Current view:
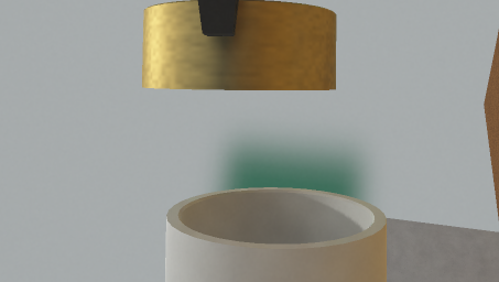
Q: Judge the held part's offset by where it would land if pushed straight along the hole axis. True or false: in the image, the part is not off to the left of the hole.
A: False
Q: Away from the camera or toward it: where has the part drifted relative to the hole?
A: Toward it
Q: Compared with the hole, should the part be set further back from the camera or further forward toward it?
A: Further back
